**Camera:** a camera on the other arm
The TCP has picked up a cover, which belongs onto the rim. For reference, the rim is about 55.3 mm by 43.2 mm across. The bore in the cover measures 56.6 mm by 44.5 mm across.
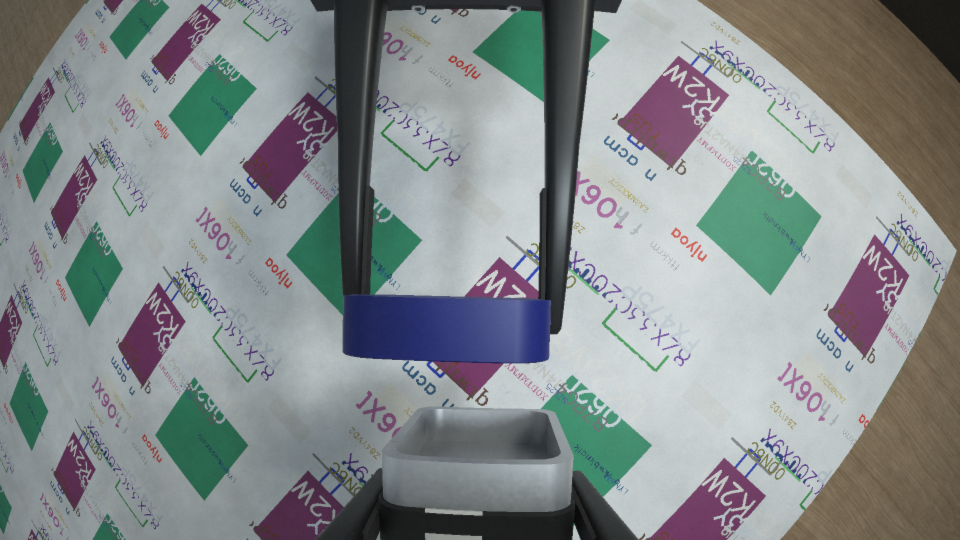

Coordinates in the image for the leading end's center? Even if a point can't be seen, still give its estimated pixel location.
(451, 346)

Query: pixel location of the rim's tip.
(482, 430)

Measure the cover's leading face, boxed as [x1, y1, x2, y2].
[332, 334, 554, 364]

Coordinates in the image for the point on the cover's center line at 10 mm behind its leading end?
(451, 310)

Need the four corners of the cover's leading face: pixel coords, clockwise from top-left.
(332, 356), (386, 334), (528, 338), (554, 364)

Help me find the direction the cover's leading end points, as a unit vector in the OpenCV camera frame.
[-0.02, 1.00, -0.05]

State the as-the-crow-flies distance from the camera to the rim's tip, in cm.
13.1 cm

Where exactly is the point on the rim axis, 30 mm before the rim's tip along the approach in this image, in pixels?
(483, 318)

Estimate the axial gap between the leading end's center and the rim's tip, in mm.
21.9

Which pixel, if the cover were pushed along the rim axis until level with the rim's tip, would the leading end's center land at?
(450, 423)

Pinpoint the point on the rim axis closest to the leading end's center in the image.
(483, 349)

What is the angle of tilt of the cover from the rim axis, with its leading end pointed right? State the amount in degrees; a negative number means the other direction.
0

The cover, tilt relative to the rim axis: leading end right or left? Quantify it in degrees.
0°

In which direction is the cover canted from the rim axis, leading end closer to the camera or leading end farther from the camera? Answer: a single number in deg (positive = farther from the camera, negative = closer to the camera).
1

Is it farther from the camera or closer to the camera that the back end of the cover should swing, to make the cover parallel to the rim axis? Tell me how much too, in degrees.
1° farther

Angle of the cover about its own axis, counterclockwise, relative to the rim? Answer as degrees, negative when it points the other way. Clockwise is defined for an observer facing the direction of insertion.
3

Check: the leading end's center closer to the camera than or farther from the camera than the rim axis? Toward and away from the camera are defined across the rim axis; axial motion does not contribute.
Farther

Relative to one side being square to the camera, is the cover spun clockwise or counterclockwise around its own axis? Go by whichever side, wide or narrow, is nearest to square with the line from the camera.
Clockwise
